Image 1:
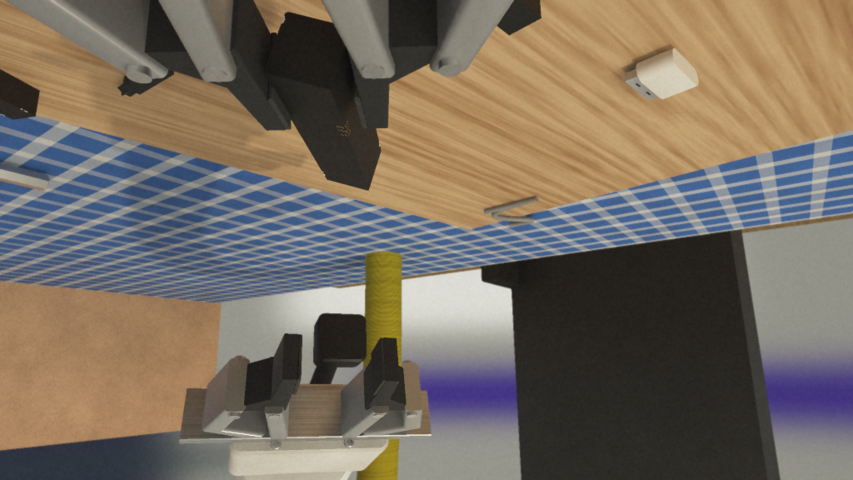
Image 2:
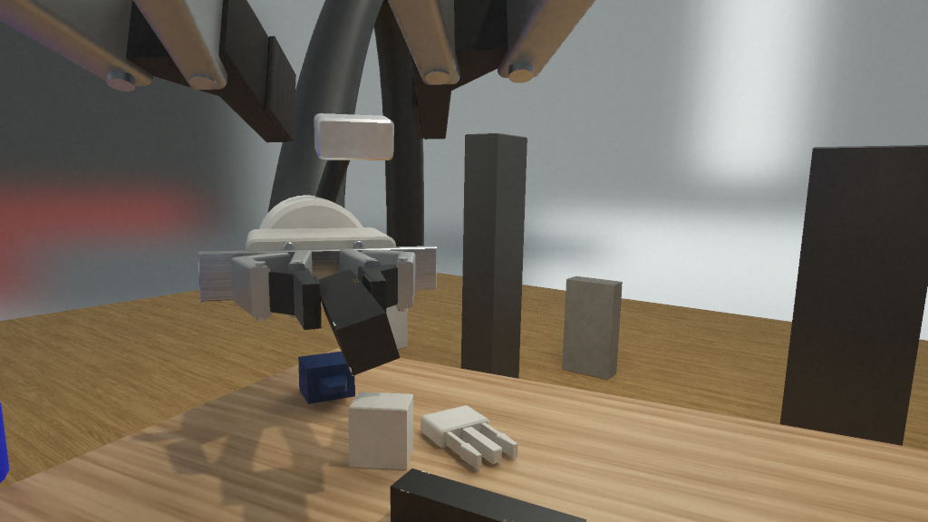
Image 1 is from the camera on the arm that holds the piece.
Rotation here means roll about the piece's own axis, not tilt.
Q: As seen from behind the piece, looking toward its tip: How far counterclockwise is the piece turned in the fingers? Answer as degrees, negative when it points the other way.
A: -17
